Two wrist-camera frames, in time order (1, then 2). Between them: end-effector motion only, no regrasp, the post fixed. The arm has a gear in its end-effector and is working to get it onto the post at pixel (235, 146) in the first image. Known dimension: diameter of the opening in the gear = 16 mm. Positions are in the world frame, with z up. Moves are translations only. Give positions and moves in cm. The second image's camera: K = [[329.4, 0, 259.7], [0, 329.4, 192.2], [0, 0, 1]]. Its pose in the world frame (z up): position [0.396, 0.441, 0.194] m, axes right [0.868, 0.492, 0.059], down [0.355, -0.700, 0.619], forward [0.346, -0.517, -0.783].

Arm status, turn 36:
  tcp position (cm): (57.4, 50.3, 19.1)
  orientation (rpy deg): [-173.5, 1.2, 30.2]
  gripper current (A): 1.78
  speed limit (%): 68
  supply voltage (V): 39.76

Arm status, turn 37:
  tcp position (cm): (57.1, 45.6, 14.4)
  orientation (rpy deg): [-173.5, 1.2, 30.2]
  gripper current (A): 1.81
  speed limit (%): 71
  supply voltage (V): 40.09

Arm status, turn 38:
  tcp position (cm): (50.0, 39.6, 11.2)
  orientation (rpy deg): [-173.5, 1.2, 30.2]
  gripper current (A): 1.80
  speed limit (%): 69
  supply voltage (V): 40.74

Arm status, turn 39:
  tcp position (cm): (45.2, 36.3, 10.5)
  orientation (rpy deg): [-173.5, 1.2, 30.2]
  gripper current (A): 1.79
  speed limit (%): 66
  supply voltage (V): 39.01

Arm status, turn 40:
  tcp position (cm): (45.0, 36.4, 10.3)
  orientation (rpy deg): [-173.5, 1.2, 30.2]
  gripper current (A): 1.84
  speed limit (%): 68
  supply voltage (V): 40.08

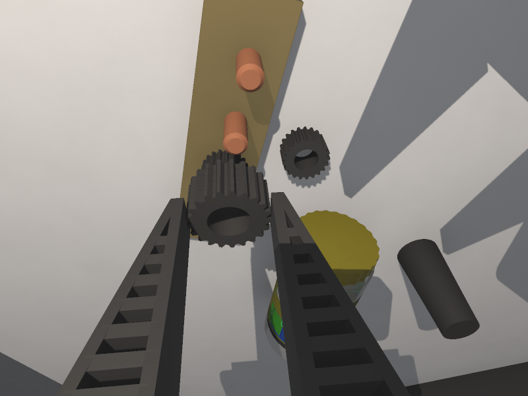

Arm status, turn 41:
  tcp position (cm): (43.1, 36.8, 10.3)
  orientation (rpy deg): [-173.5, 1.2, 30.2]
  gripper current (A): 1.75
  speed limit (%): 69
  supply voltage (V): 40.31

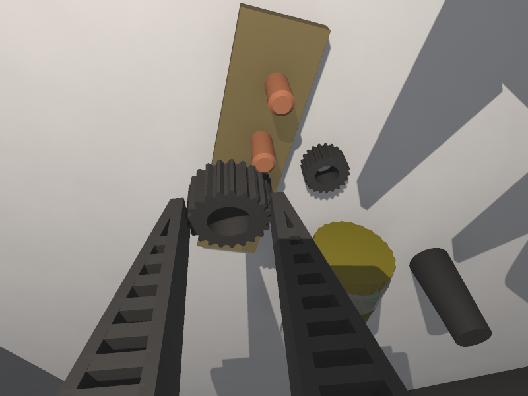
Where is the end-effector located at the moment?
(43.1, 36.8, 10.3)

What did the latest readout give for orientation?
[-173.5, 1.2, 30.2]
